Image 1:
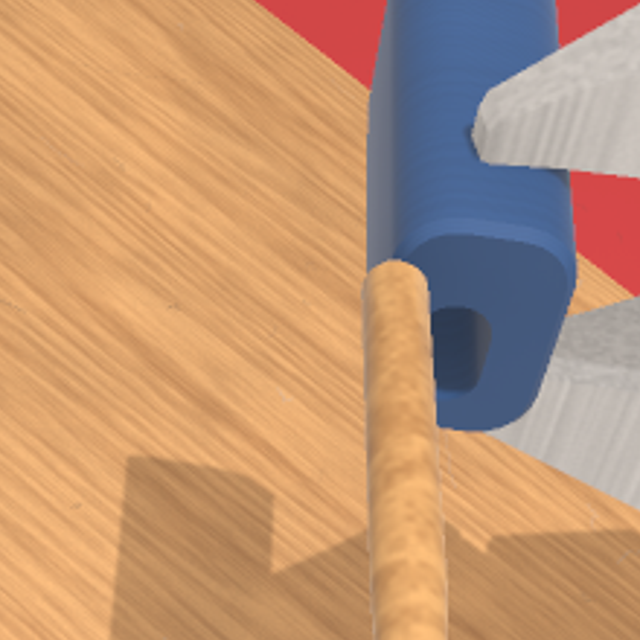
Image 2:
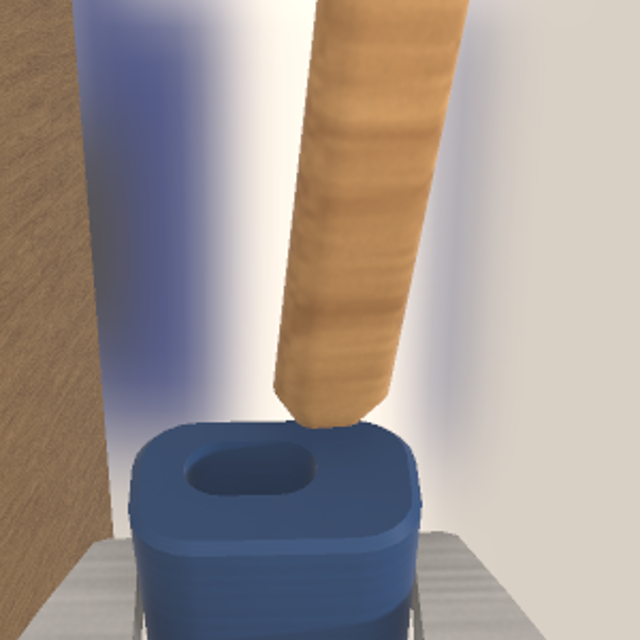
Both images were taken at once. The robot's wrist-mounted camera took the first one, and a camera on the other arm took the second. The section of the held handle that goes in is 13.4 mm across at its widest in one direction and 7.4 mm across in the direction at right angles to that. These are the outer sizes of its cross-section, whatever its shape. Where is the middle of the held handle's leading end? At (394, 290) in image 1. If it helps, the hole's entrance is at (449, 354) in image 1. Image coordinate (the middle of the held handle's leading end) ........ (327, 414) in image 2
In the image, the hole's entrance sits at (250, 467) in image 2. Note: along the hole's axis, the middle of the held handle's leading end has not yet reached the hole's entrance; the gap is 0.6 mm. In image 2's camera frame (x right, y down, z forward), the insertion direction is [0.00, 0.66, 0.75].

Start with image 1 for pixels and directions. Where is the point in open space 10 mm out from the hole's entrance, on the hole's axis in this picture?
(450, 417)
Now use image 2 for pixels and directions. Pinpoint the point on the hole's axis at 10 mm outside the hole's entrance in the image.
(247, 396)
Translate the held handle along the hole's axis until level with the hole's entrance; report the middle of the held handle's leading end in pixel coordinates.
(327, 418)
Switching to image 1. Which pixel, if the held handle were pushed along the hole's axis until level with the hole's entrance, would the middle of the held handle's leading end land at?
(394, 287)
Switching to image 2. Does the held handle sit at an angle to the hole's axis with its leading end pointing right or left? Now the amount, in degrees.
6 deg left
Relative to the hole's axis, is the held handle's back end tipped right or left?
right
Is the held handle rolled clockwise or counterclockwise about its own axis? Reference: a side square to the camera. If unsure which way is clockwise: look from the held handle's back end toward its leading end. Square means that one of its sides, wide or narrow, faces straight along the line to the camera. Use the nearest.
counterclockwise
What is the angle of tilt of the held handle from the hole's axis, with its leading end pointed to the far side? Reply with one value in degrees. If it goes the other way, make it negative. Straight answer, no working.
0
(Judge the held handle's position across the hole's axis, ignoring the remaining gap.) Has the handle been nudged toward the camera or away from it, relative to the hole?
Away from it
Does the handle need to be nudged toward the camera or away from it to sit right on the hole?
Toward it
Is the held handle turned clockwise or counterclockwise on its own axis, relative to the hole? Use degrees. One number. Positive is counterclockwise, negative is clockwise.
12
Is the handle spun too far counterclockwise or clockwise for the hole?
Counterclockwise
